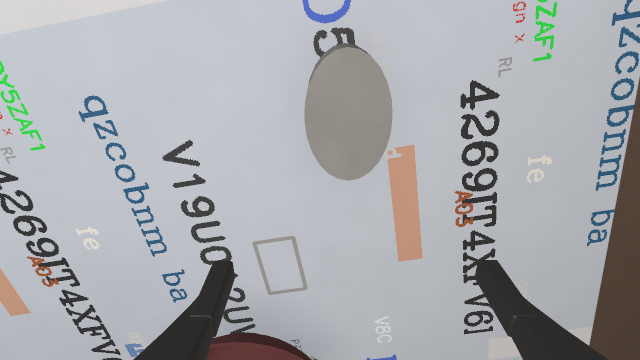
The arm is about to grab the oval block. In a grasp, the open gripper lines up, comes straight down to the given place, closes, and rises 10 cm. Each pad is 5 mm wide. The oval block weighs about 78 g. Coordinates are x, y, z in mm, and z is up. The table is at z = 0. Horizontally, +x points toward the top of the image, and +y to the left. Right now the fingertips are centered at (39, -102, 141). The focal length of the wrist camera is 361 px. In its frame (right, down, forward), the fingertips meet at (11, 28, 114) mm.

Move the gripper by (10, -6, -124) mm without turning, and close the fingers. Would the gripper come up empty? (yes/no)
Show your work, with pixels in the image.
Open fingertips: (286, 126) and (410, 126)
Their height above the table: 17 mm
Way in: clear.
The fingers overlap it by 10 mm from their tips.
Width at the pads: 50 mm
Once gripped, the pads press on it about 5° from head-on.
Weight: about 78 g
Center of mass: (346, 113), 7 mm horizontally from the middle of where it's gripped
The pads can hold that.
Answer: no
